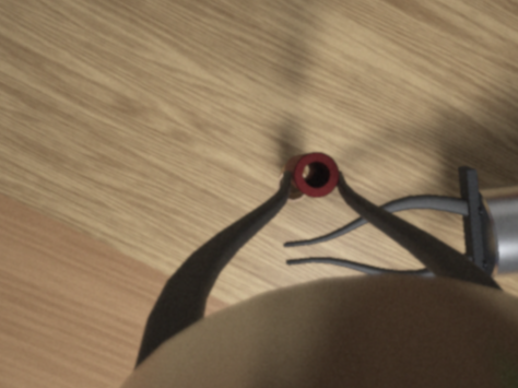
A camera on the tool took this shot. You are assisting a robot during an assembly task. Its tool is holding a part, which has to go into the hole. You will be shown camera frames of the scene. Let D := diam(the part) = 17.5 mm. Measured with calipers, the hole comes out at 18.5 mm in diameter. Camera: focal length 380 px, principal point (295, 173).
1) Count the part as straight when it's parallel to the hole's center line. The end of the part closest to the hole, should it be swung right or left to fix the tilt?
It should be swung right.
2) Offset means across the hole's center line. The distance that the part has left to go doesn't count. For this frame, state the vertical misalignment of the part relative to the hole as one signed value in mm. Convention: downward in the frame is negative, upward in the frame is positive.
+13.8 mm
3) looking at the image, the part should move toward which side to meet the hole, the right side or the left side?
the left side
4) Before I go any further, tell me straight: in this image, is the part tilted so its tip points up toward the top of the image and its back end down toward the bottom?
No
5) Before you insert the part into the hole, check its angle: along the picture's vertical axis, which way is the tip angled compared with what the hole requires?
Down
